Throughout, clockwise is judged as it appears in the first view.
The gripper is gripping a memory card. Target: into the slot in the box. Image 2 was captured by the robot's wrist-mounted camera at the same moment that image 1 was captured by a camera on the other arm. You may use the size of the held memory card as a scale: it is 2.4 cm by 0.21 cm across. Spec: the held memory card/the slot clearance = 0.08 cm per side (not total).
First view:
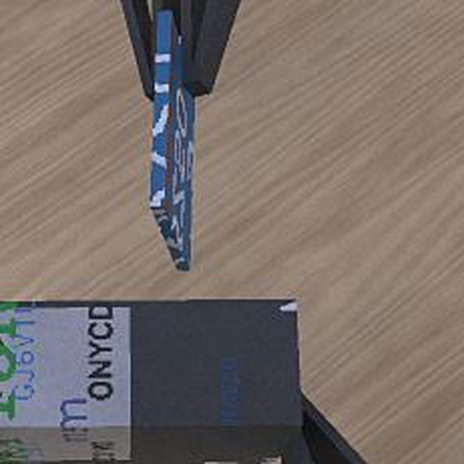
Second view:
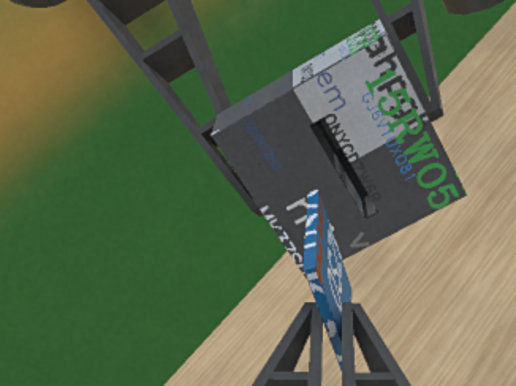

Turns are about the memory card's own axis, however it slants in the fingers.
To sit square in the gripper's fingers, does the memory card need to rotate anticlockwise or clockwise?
anticlockwise
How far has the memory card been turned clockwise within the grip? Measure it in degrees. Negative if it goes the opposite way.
17.3
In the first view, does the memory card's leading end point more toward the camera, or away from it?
toward
